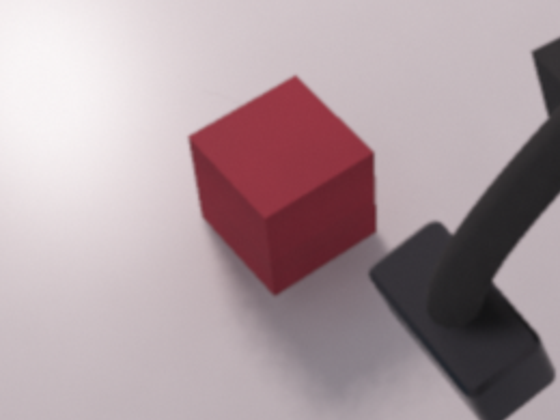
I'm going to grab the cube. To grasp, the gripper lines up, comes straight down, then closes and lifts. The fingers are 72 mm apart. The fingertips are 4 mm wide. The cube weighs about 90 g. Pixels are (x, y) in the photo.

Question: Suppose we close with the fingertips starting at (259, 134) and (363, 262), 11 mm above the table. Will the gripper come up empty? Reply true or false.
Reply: false
